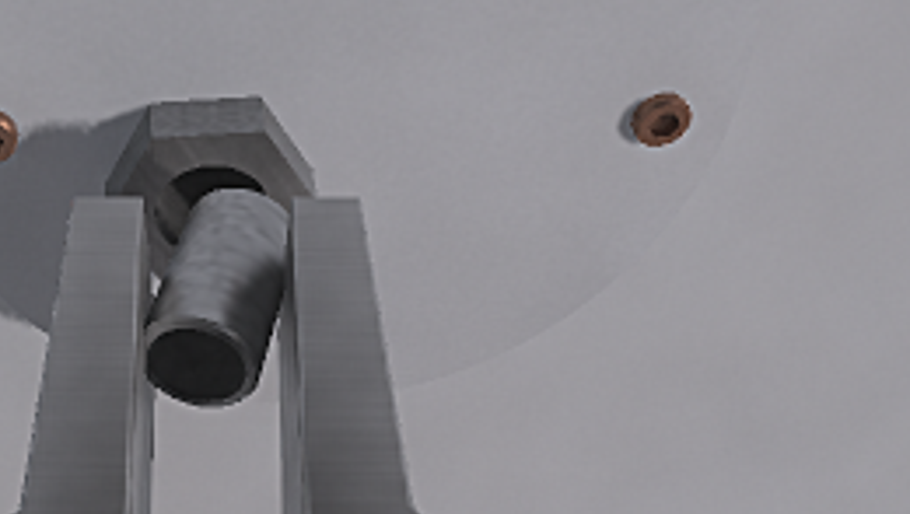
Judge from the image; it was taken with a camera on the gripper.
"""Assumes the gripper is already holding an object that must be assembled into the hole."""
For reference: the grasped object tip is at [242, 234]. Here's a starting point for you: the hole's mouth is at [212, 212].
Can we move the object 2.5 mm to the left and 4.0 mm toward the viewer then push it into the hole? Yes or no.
No. That move goes the wrong way. Swing the object's tail end 17° to the right, pivoting on its tip. Shift the object 2.5 mm to the left and 4.0 mm away from the viewer. Then push it straight in.
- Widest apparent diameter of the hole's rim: 115 px
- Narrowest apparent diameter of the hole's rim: 90 px
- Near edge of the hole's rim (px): [206, 165]
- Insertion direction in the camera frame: [-0.06, -0.68, 0.73]
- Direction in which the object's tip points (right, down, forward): [0.23, -0.67, 0.71]
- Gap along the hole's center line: 8.5 mm
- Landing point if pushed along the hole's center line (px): [235, 176]
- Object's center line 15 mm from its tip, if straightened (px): [257, 357]
